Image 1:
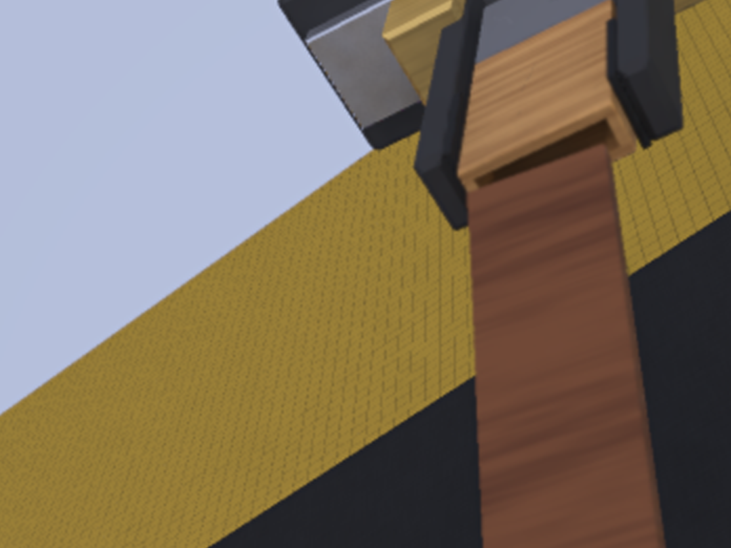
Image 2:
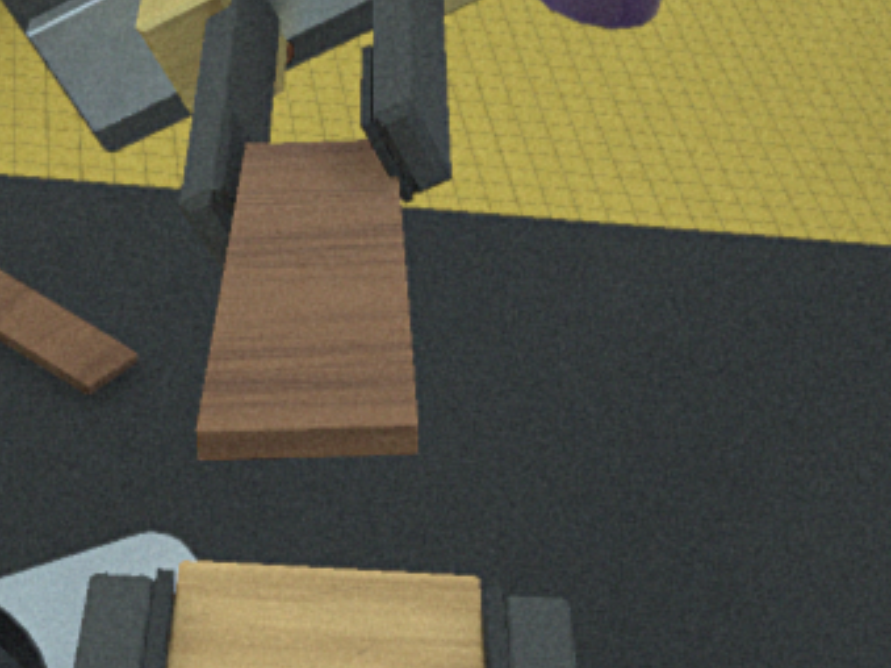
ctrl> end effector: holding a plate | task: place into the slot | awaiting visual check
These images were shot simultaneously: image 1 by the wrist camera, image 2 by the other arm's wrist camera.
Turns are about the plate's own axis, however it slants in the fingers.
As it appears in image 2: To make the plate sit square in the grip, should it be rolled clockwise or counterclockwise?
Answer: counterclockwise
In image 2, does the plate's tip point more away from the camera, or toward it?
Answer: toward
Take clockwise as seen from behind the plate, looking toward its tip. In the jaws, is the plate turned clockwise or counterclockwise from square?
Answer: counterclockwise
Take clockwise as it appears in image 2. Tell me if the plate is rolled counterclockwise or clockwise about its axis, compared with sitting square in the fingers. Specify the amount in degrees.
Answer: 24 degrees clockwise
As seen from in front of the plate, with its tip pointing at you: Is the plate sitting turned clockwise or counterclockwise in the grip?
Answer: clockwise
